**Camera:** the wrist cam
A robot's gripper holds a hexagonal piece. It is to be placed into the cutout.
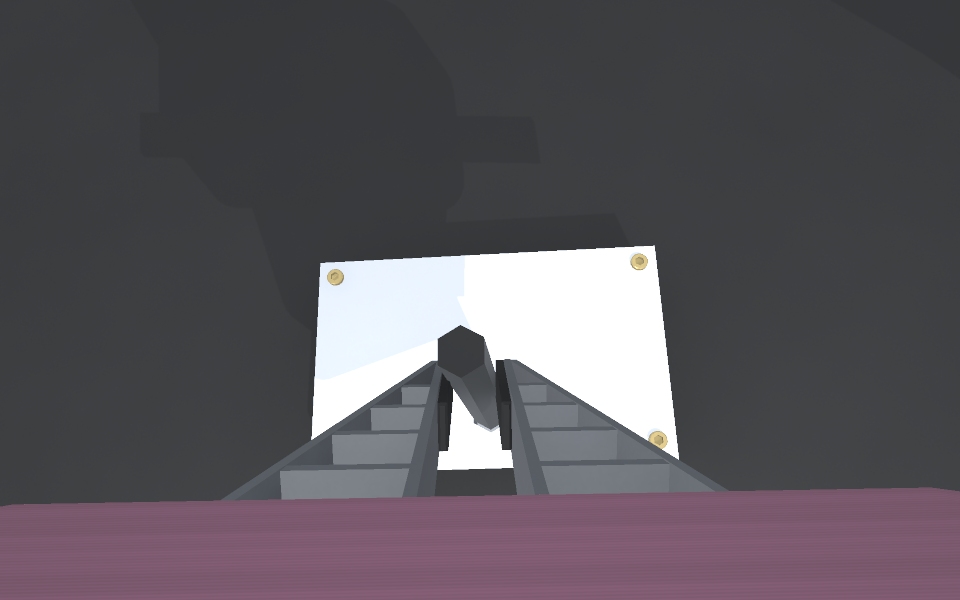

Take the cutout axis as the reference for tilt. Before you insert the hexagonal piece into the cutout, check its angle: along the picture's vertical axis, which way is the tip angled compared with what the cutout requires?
Down
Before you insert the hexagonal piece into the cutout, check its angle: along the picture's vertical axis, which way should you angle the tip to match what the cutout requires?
Up
